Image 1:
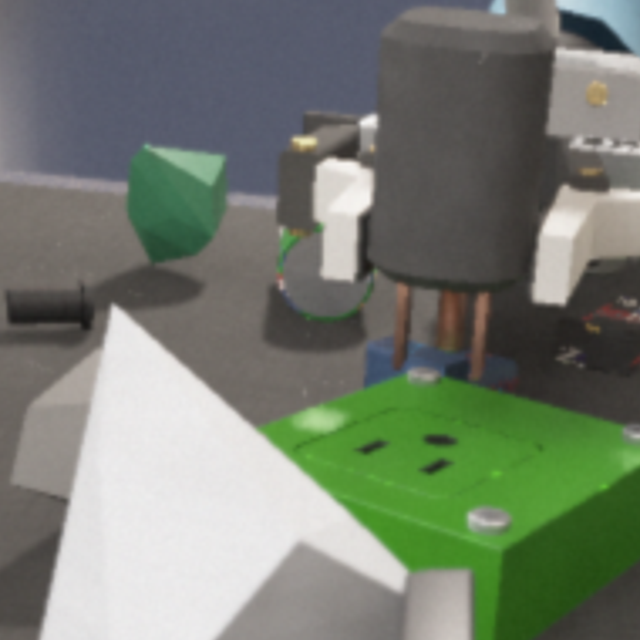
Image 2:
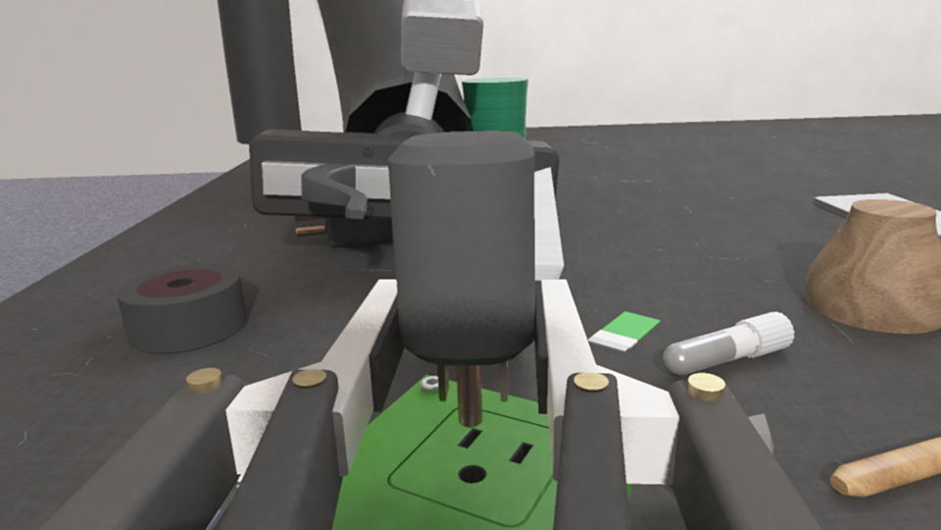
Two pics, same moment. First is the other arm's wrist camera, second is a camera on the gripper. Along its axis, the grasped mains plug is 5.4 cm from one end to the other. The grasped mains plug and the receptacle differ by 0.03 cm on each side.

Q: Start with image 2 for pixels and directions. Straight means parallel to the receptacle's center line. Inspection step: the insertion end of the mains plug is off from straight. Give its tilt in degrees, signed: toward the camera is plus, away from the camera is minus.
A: 3°

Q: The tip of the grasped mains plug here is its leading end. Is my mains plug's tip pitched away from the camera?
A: No.

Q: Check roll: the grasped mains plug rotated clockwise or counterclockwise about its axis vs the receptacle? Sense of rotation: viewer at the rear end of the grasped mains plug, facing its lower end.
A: Counterclockwise

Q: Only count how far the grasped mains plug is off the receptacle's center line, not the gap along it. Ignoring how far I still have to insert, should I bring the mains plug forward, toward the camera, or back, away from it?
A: I should bring it back.
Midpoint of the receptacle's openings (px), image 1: (421, 448)
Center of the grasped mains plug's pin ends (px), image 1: (443, 359)
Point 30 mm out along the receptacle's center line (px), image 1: (435, 272)
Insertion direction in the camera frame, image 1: [-0.09, 0.93, 0.36]
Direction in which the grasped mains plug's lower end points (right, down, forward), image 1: [-0.08, 0.91, 0.41]
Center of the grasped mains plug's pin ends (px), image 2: (472, 407)
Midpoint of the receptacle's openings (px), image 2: (485, 458)
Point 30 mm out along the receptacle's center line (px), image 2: (481, 332)
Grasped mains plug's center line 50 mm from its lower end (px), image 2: (463, 160)
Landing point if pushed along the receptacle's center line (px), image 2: (474, 468)
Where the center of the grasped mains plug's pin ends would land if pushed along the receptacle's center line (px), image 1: (436, 443)

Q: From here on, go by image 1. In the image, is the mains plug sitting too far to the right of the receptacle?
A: Yes

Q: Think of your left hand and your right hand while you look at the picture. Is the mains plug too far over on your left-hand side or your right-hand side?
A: It's too far over on the right-hand side.

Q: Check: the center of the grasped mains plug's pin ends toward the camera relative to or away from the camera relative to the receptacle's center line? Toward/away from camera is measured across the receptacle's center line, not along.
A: Away

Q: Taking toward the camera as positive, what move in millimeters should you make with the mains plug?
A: 3 mm
